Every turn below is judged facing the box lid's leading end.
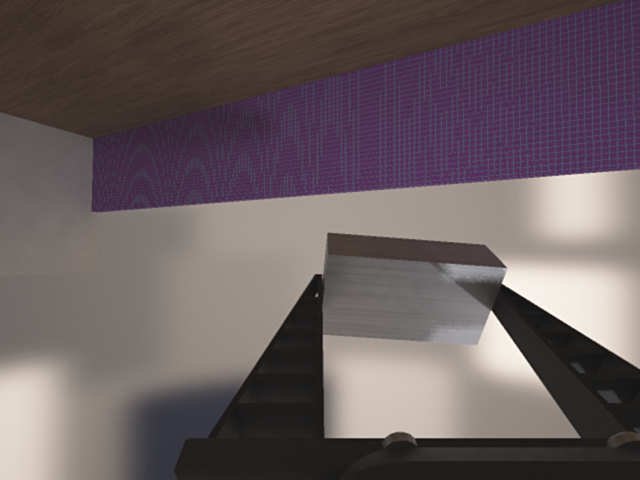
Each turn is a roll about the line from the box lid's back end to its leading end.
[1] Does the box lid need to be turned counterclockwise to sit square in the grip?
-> no
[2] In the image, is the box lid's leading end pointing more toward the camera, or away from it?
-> away
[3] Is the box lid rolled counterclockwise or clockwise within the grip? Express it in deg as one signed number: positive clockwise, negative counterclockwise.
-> -5
